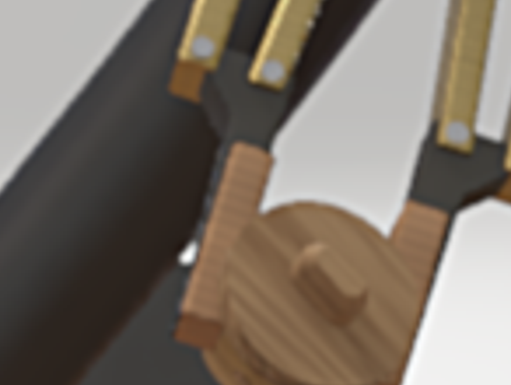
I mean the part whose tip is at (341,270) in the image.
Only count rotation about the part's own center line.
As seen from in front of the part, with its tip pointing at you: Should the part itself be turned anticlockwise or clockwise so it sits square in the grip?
Anticlockwise
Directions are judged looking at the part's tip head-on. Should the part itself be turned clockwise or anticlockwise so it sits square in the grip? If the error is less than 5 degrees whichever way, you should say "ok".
Anticlockwise
